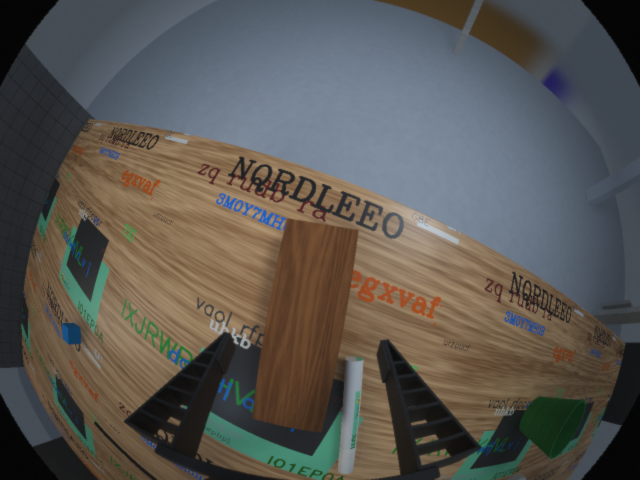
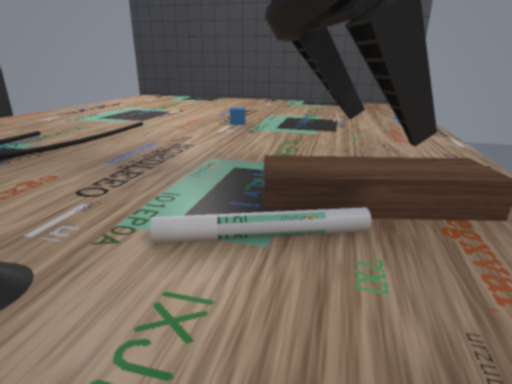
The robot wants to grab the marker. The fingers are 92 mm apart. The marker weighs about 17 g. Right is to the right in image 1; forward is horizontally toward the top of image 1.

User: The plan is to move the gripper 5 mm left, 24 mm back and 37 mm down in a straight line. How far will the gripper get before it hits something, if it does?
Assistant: All the way
